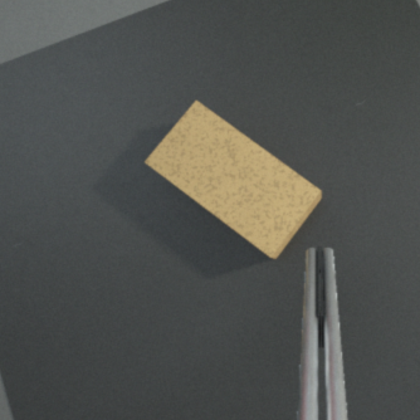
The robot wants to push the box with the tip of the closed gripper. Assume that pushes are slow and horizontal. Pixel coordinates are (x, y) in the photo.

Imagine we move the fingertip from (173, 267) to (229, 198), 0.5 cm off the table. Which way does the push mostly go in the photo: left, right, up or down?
up

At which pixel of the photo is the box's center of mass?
(237, 181)

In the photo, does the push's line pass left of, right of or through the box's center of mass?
Through it

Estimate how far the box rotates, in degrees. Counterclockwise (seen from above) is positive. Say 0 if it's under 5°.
0
